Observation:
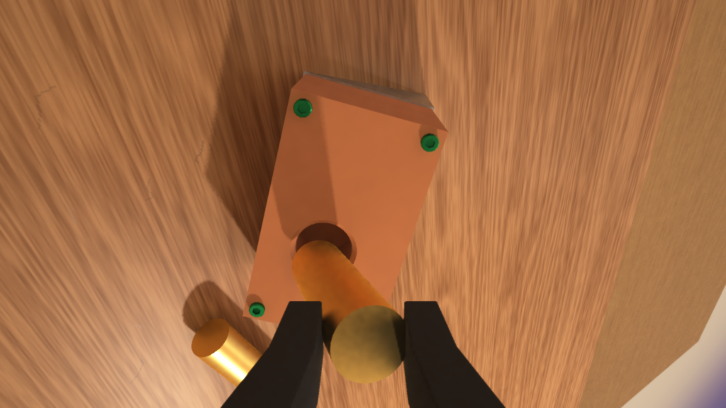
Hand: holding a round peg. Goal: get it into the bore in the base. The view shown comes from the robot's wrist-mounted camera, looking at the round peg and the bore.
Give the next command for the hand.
Tilt the round peg's back end 13° left and 16° away from the camera, pivoting on its tip. Move the round peg 1 mm right and 5 mm toward the camera. Then slide it straight in.
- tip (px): x=318, y=265
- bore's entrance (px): x=323, y=250
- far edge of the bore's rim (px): x=319, y=275
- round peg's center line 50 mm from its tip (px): x=348, y=311
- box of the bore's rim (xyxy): [294, 224, 351, 275]
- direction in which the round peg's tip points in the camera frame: [-0.28, -0.15, 0.95]
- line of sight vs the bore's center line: 28°
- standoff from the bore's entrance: 4 mm
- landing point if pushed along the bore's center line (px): x=318, y=261
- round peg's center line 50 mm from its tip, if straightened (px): x=303, y=346
